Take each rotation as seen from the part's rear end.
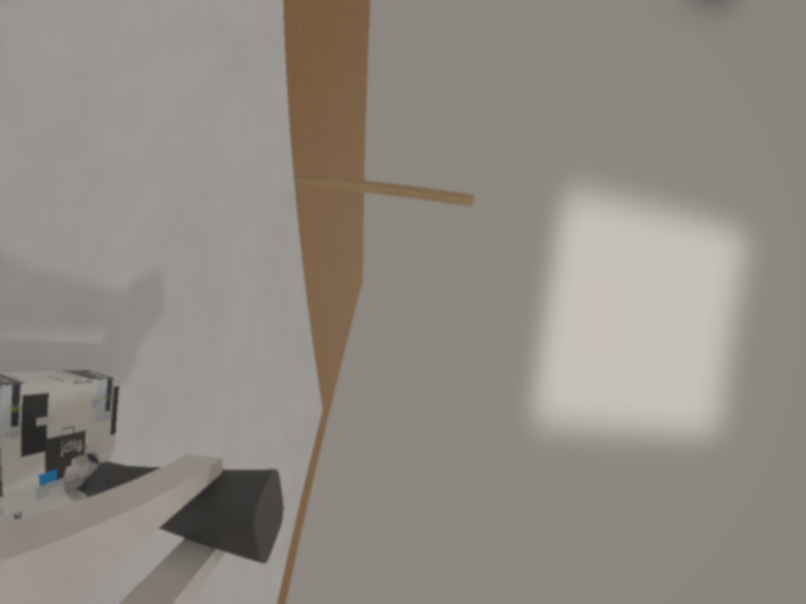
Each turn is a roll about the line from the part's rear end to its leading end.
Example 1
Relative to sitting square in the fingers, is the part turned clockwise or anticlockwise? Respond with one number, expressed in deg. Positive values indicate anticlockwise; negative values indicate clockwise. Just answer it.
16.0
